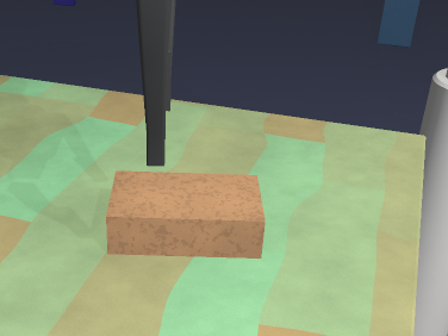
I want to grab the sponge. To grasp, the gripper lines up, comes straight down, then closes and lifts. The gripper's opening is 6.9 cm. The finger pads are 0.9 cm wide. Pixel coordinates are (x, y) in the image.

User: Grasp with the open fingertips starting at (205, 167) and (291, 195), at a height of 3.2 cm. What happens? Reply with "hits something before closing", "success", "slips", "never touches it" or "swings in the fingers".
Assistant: never touches it
